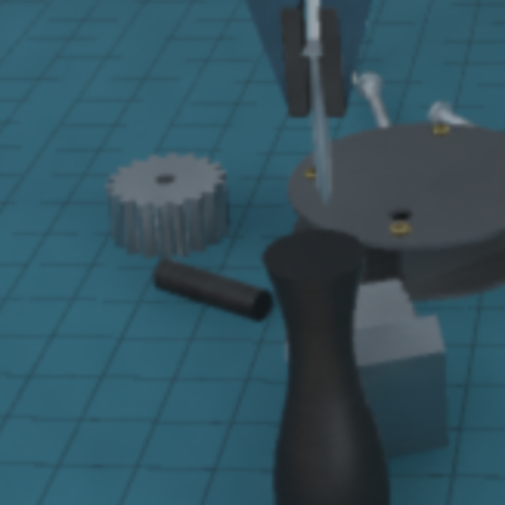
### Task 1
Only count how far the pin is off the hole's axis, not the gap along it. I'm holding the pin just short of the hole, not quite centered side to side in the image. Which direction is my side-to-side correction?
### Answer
Rightward.

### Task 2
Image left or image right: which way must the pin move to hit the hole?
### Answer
Image right

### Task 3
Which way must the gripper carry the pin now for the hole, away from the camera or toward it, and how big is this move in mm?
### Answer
Away from the camera, 11 mm.
